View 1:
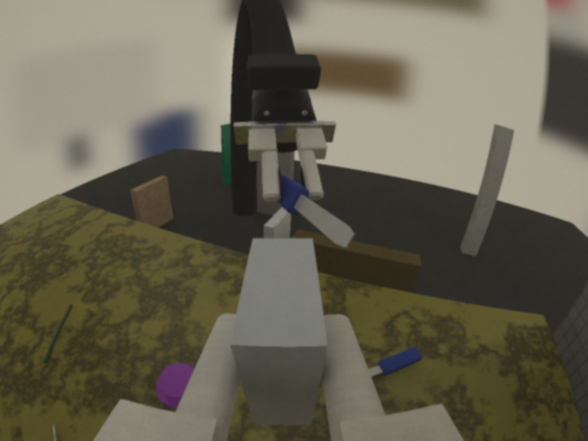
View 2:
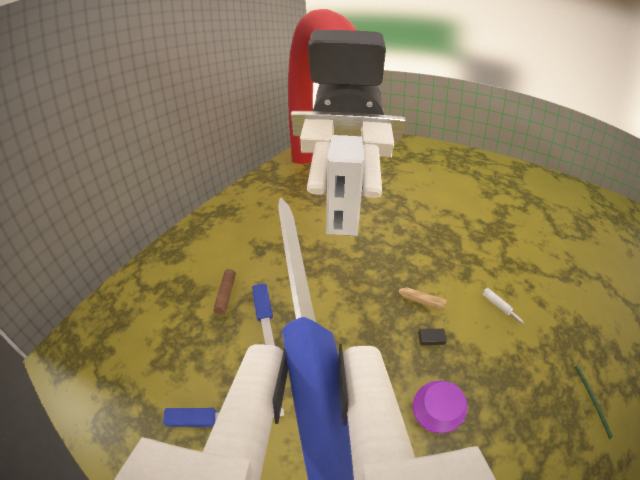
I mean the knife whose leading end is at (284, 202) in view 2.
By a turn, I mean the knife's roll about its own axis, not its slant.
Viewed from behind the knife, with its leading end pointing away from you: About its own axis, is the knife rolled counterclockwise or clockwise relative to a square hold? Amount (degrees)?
31° counterclockwise
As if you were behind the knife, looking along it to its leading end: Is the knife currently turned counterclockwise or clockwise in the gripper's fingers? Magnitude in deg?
31° counterclockwise
